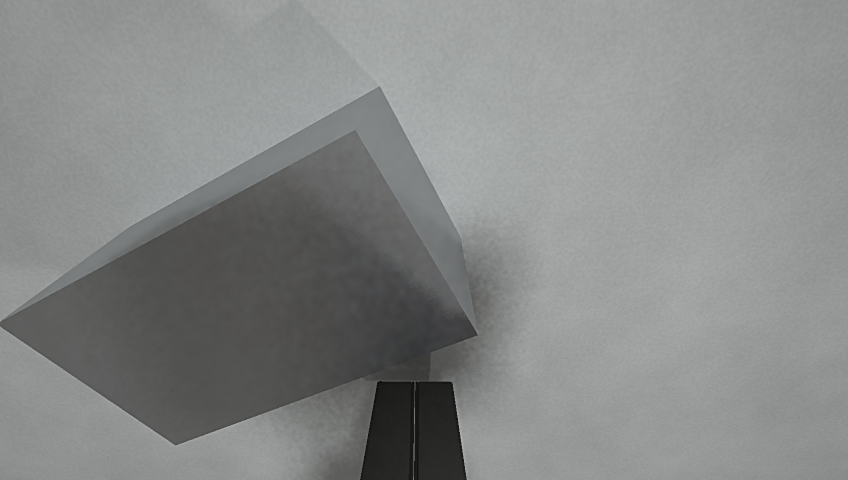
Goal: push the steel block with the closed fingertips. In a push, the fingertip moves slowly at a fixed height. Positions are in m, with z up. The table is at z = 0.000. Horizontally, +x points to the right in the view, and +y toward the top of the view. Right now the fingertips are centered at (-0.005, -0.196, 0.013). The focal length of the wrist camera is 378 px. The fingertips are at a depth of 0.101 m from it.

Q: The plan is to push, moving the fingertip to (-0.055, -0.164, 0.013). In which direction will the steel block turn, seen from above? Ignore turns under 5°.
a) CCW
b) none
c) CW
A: c
